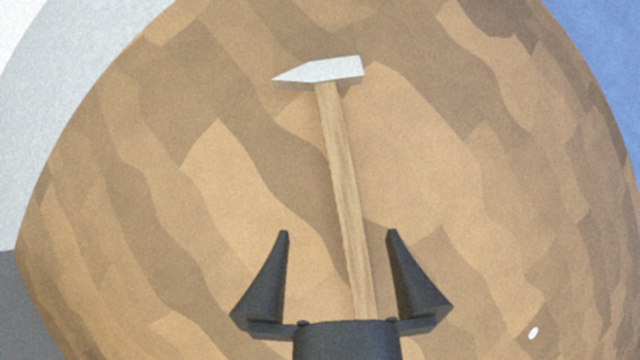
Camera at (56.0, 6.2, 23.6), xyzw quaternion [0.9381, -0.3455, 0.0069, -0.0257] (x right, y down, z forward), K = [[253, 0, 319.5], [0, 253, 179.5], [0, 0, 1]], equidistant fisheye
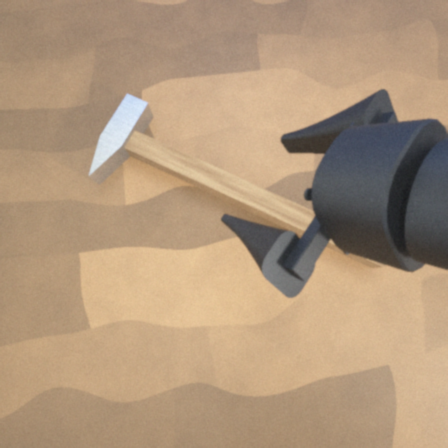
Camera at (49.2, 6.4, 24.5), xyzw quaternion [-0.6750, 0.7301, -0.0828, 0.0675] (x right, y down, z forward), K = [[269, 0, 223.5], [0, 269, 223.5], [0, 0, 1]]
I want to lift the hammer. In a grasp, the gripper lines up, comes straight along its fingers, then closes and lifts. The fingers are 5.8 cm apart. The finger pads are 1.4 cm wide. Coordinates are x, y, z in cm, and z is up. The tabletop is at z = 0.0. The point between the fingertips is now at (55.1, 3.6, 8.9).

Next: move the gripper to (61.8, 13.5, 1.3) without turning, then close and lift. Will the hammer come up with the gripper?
Yes.
